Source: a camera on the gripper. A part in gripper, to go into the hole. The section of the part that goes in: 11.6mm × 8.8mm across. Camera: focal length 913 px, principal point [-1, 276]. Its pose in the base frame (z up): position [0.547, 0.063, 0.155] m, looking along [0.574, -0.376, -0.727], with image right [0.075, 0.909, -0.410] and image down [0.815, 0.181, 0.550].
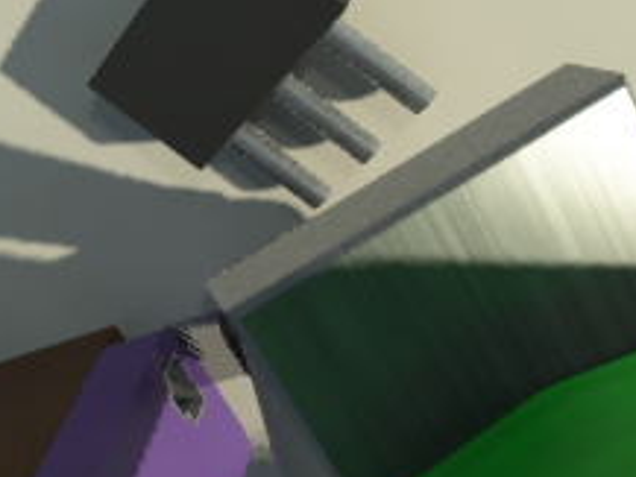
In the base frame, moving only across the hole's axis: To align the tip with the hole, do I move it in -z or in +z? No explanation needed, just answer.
-z
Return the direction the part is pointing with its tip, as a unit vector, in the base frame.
[0.55, -0.84, 0.00]
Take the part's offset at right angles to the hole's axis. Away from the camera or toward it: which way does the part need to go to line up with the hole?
away
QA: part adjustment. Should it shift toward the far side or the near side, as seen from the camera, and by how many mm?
Far side, 8 mm
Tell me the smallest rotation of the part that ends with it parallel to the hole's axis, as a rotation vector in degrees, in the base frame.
[0, 0, 0]
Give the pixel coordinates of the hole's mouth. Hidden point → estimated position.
[185, 388]
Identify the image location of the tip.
[174, 358]
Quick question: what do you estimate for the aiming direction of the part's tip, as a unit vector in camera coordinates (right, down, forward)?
[-0.72, 0.30, 0.63]
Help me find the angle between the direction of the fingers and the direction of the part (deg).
60°
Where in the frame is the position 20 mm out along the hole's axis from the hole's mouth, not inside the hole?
[272, 366]
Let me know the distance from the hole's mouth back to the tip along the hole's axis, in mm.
4 mm
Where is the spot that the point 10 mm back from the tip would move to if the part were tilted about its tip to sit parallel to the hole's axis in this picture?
[218, 345]
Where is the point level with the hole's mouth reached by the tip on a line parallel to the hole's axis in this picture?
[156, 363]
